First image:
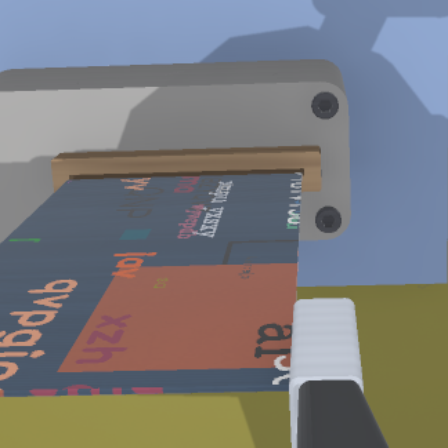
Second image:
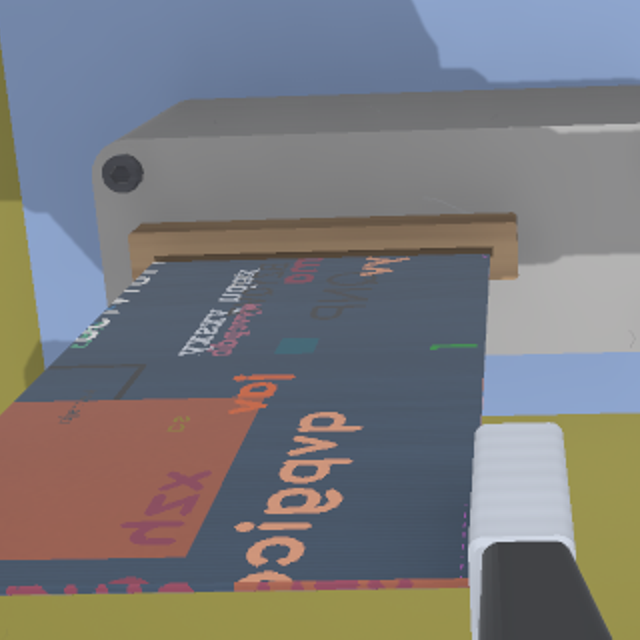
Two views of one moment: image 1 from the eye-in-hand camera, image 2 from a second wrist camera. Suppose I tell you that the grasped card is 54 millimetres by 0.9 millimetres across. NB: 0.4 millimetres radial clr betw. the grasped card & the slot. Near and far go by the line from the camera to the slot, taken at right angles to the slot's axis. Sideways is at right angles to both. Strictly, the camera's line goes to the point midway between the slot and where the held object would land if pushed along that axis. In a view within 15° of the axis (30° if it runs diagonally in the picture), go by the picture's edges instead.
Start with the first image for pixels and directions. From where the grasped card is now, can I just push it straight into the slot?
Yes. It's lined up and straight, so guide it straight in.
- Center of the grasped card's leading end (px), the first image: (184, 178)
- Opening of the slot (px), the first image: (186, 175)
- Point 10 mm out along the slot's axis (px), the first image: (178, 188)
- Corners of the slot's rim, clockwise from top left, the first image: (71, 174), (301, 168), (301, 175), (72, 182)
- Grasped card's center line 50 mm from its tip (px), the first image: (134, 268)
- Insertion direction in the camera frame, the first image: [0.02, -0.22, 0.98]
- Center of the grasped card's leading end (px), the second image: (321, 260)
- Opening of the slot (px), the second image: (323, 256)
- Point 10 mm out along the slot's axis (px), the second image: (312, 277)
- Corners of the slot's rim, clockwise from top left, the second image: (157, 255), (489, 246), (489, 257), (158, 266)
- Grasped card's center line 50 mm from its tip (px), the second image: (247, 398)
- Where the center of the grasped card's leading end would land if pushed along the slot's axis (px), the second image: (323, 256)
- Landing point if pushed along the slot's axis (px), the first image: (186, 175)

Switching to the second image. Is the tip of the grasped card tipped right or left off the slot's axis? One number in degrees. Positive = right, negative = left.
0
